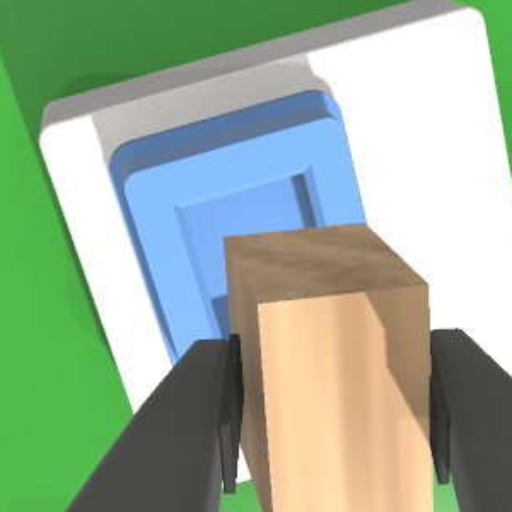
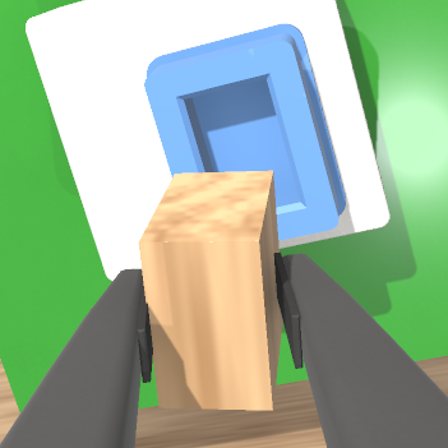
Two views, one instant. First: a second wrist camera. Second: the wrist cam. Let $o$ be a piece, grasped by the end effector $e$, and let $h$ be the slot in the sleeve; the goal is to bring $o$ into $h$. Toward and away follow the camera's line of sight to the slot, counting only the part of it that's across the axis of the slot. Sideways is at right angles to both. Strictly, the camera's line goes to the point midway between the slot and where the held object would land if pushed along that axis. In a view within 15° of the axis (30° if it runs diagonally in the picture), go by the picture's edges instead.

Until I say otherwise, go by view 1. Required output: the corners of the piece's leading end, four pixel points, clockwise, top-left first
(222, 236), (364, 222), (372, 428), (240, 446)
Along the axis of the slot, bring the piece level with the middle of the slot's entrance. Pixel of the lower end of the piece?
(258, 247)
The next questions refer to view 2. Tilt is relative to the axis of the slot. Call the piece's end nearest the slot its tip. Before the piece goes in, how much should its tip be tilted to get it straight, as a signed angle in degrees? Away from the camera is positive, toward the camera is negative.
+3°
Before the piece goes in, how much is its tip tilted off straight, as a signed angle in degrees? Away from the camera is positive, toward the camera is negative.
-3°
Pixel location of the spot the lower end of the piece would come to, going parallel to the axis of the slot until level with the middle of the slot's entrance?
(249, 175)
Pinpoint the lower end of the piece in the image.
(230, 244)
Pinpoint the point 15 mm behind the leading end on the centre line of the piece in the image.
(218, 285)
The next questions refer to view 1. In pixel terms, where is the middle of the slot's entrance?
(268, 280)
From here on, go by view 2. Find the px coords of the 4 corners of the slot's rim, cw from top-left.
(182, 100), (265, 79), (300, 204), (218, 221)
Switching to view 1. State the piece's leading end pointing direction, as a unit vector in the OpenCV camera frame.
[-0.21, -0.33, 0.92]
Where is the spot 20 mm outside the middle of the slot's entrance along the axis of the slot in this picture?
(289, 324)
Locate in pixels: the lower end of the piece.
(300, 336)
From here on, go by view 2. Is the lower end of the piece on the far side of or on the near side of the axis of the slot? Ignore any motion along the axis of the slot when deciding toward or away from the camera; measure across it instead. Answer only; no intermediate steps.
far side
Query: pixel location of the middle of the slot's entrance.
(241, 152)
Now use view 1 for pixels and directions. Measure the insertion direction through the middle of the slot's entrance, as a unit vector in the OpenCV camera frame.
[-0.19, -0.38, 0.91]
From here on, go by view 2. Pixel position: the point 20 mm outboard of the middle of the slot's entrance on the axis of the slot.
(232, 181)
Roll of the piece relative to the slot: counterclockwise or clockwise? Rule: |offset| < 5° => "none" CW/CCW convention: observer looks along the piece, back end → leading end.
clockwise
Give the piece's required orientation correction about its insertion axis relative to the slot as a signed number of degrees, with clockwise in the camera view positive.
-11°
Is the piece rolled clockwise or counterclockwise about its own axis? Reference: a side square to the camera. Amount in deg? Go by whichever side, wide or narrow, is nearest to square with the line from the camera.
19° counterclockwise
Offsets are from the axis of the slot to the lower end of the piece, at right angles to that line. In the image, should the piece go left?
Yes
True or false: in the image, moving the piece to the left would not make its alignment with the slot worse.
True
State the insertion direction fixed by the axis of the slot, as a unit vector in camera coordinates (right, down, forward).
[0.14, -0.22, 0.97]
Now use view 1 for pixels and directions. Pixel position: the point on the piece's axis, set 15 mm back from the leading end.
(325, 378)
